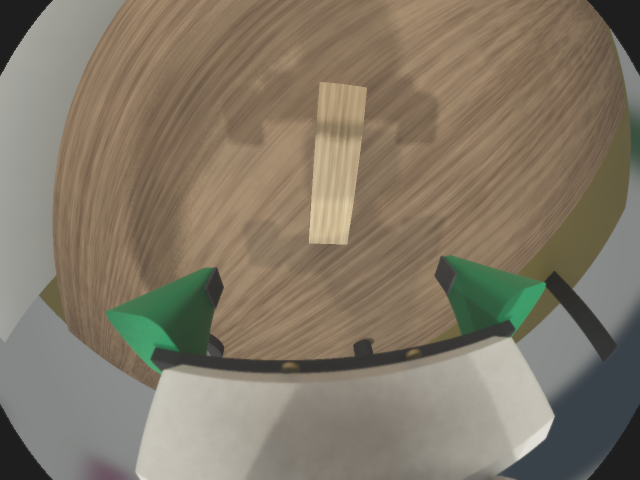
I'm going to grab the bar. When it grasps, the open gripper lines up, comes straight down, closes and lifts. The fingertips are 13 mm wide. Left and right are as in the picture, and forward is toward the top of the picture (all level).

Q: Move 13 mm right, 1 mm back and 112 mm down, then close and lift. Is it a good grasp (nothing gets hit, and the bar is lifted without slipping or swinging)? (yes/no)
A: yes

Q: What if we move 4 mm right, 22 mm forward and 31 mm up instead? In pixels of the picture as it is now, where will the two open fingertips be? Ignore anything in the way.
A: (189, 286) and (495, 266)

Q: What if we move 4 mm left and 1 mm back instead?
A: (214, 279) and (430, 268)

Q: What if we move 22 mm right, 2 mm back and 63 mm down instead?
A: (278, 221) and (421, 217)

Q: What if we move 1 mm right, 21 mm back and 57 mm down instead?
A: (252, 249) and (395, 243)

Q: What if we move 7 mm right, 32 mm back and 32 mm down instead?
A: (257, 283) and (412, 274)

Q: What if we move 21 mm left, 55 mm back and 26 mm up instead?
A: (206, 373) and (390, 370)

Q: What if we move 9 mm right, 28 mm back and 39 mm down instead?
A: (260, 271) and (412, 263)

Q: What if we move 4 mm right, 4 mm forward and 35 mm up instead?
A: (203, 331) and (483, 307)
